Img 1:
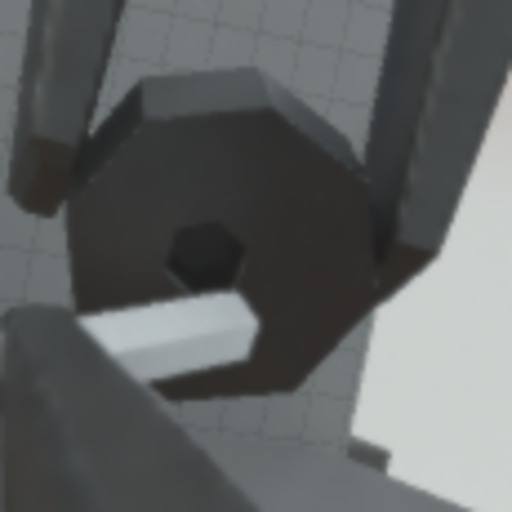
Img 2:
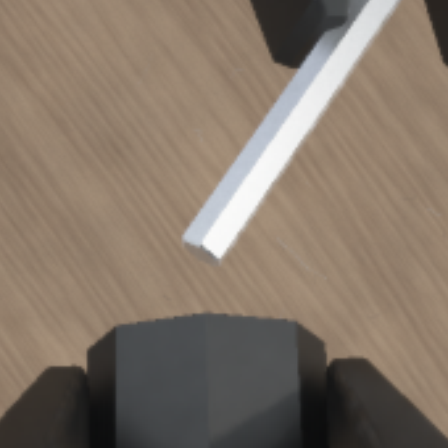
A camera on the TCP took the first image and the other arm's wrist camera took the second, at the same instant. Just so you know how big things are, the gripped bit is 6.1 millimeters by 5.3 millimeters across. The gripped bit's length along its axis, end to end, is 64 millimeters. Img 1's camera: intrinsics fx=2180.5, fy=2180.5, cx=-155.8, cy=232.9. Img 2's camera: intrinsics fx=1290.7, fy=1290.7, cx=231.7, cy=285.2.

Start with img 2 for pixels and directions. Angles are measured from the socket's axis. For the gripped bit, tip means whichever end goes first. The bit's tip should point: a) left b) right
b
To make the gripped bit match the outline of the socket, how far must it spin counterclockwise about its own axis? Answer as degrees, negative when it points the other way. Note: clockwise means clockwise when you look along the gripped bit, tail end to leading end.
-0.9
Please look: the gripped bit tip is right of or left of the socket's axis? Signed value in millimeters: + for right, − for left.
-1.6
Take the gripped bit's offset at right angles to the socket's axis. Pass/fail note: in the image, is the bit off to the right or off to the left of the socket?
Off to the left
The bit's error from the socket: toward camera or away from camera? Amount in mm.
Away from camera, 1.4 mm.
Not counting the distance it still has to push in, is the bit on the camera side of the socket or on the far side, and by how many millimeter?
On the far side, 1.4 mm.
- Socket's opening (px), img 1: (206, 260)
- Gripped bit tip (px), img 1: (227, 326)
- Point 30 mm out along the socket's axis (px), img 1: (226, 384)
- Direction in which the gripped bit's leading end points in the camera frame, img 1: [0.63, -0.07, 0.77]
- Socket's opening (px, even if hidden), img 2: (215, 346)
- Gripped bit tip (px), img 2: (199, 253)
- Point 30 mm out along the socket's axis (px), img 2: (208, 112)
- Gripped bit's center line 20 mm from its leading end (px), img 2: (287, 126)
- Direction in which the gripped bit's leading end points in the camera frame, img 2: [-0.54, 0.80, -0.25]
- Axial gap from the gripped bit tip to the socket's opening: 12.0 mm
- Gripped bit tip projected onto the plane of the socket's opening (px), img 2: (202, 350)
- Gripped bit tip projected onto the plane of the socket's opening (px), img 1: (218, 280)
